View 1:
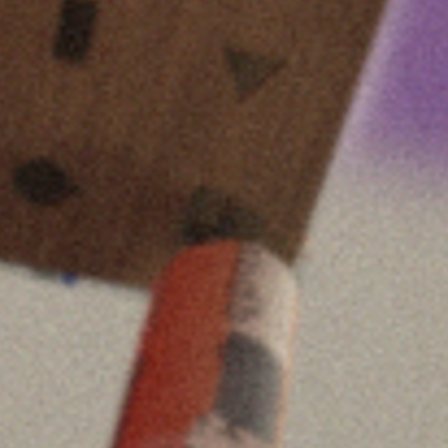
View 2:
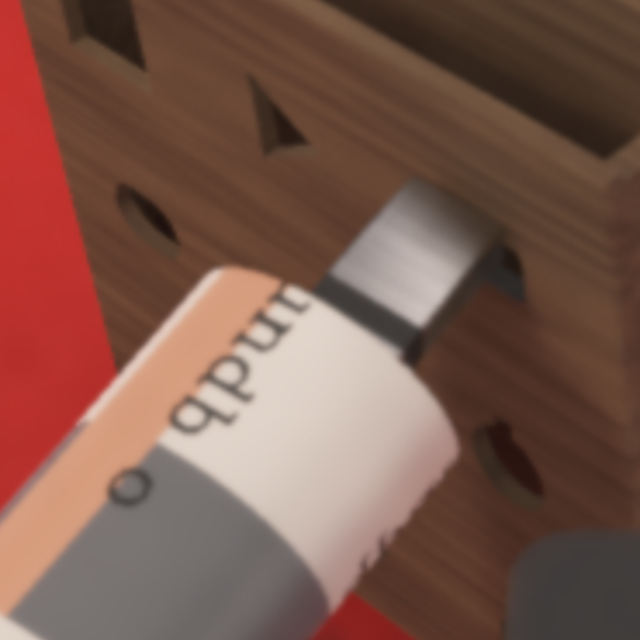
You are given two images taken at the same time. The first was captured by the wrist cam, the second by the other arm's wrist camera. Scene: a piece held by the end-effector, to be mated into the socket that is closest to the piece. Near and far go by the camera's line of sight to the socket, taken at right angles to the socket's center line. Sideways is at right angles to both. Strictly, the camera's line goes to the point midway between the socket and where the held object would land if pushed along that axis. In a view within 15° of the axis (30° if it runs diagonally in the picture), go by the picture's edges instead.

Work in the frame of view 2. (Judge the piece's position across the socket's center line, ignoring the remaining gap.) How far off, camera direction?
3.8 mm too close to the camera.

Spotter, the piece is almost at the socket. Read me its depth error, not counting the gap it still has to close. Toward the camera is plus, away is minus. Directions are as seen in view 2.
+3.8 mm

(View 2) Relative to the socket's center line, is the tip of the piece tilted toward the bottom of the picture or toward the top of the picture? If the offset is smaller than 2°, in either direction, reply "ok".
Up

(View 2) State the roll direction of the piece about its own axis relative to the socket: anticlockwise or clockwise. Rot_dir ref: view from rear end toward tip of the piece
Clockwise

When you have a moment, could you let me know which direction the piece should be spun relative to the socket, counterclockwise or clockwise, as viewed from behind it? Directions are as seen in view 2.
Counterclockwise
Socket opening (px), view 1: x=205, y=218
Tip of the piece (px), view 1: x=237, y=228
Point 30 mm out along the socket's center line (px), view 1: x=213, y=334
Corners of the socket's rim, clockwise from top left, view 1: x=196, y=187, x=229, y=194, x=213, y=247, x=180, y=241
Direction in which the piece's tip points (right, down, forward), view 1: [0.18, -0.51, 0.84]
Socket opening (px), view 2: x=479, y=253
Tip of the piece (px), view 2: x=459, y=215
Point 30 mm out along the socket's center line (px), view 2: x=212, y=450
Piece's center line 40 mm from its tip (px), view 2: x=158, y=572
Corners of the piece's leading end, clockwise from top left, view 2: x=414, y=174, x=504, y=225, x=504, y=255, x=415, y=204
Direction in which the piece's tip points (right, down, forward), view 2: [0.54, -0.64, 0.54]
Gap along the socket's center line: 0.14 cm
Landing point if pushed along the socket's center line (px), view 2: x=471, y=206
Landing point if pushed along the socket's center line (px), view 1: x=236, y=223
